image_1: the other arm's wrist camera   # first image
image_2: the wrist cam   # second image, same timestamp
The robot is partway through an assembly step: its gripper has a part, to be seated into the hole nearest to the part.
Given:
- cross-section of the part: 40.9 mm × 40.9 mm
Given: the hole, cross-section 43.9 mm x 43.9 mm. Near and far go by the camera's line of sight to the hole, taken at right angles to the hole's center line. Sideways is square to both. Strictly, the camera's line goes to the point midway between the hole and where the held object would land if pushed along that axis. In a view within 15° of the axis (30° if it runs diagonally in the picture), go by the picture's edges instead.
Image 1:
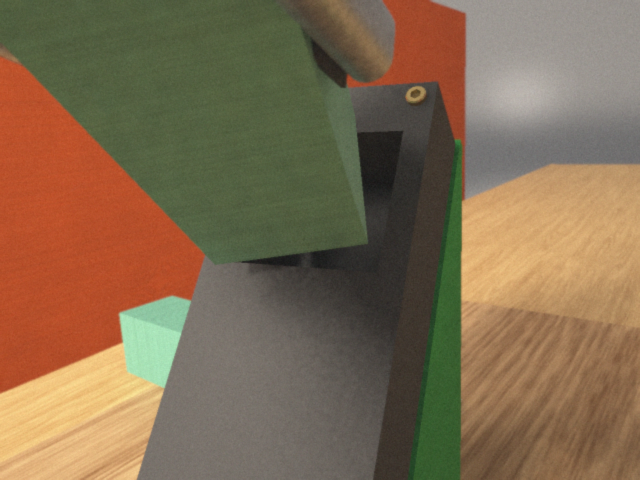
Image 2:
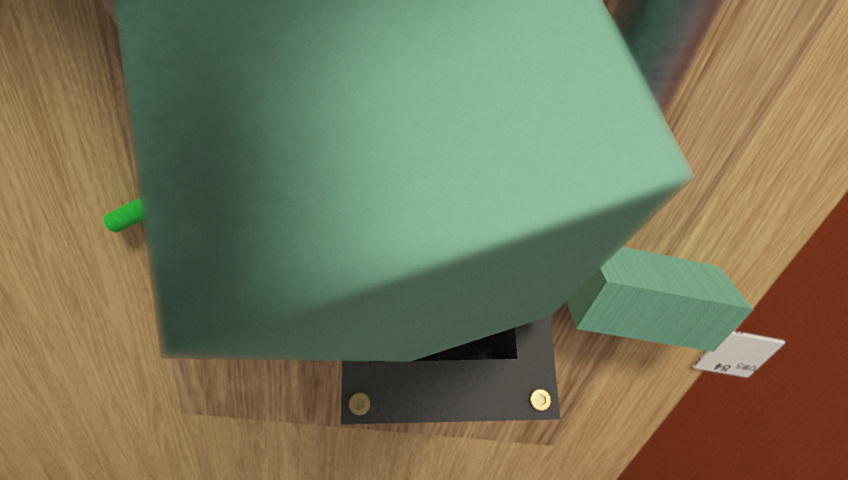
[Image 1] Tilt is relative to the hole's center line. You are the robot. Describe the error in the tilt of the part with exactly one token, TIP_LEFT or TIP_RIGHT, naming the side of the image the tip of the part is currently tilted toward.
TIP_LEFT
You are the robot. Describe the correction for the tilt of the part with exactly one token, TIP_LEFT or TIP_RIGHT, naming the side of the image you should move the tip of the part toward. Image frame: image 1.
TIP_RIGHT
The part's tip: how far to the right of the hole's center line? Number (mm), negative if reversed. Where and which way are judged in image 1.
-5
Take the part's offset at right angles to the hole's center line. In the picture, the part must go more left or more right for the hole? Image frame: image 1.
More right
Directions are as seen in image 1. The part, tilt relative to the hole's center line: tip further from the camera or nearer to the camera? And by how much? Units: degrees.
Further, 6 degrees
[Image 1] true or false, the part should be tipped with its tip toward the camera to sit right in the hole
true
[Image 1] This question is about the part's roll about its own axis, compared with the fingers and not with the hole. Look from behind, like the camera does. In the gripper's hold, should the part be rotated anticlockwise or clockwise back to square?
It should be rotated clockwise by 16 degrees.
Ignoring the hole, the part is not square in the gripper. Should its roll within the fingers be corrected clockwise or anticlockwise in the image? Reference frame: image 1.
Clockwise
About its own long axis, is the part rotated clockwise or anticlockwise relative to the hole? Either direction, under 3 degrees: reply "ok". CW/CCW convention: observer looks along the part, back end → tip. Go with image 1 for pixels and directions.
Anticlockwise
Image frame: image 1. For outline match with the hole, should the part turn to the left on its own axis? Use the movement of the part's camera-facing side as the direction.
Yes
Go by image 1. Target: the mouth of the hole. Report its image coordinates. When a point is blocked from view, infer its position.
(318, 196)
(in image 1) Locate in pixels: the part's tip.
(287, 187)
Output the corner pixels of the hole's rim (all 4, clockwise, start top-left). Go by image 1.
(270, 135), (403, 130), (377, 272), (234, 262)
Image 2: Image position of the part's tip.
(456, 269)
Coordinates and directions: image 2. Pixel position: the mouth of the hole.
(440, 287)
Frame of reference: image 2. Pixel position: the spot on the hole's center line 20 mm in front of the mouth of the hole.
(442, 273)
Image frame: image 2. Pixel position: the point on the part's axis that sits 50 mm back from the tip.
(430, 217)
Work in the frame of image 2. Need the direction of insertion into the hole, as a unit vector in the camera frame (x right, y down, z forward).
[0.00, 0.28, 0.96]
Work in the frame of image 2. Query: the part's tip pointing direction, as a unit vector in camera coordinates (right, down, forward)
[0.16, 0.25, 0.95]
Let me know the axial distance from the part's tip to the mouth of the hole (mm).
11 mm
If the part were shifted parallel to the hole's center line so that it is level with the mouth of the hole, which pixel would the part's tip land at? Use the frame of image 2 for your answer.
(454, 277)
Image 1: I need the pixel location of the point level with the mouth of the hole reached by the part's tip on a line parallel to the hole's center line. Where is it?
(302, 205)
